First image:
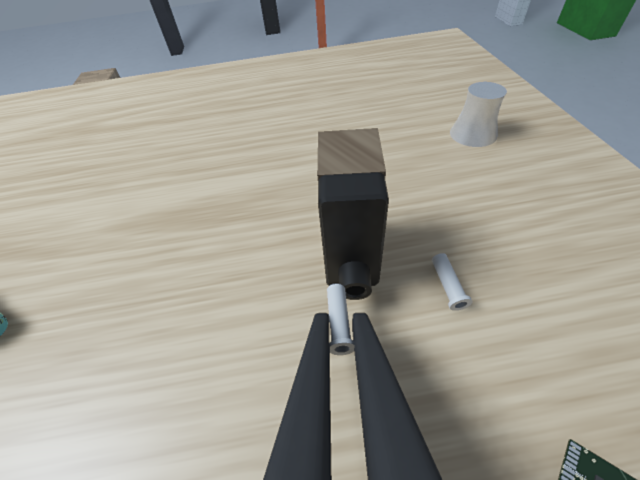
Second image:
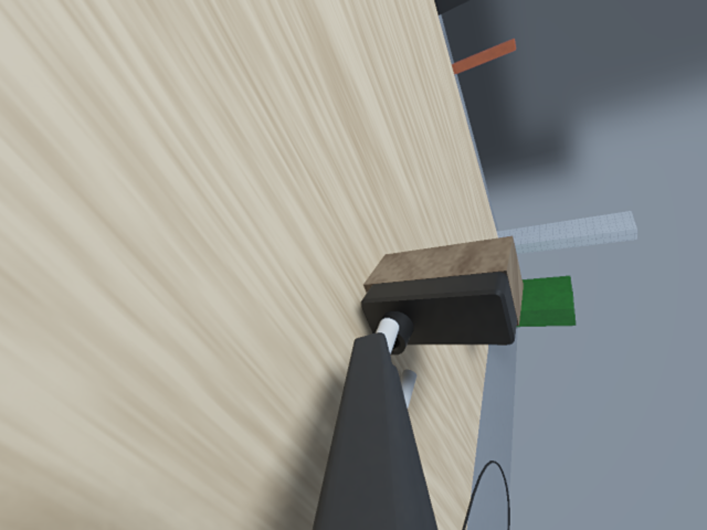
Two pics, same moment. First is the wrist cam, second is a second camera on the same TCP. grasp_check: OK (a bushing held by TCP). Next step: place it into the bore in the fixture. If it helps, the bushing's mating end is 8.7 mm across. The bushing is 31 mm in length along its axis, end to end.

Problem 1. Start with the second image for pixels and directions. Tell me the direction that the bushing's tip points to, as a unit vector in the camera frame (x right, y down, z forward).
[0.33, -0.55, 0.77]
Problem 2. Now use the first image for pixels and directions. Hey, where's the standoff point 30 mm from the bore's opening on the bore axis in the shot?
(359, 351)
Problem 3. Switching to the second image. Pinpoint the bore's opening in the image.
(388, 341)
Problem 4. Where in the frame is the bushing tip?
(389, 325)
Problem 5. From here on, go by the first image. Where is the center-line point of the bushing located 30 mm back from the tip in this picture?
(341, 347)
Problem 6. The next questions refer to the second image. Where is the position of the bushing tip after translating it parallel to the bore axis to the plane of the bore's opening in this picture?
(389, 325)
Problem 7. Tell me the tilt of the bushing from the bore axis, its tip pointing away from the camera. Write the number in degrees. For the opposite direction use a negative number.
0
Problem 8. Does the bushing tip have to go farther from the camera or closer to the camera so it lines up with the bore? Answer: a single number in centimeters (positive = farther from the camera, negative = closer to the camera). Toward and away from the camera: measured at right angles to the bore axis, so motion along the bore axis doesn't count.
0.99
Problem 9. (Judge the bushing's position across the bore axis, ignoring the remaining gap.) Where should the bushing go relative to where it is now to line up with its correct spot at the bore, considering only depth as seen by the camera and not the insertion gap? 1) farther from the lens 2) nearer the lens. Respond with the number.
1
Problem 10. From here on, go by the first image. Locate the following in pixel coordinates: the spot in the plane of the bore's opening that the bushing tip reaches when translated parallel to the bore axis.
(335, 288)
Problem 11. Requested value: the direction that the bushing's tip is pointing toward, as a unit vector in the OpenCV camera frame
[-0.05, -0.72, 0.69]
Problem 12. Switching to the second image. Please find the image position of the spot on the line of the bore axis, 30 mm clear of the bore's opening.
(363, 391)
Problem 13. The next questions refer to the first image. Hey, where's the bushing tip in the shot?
(335, 289)
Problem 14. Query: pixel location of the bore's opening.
(355, 291)
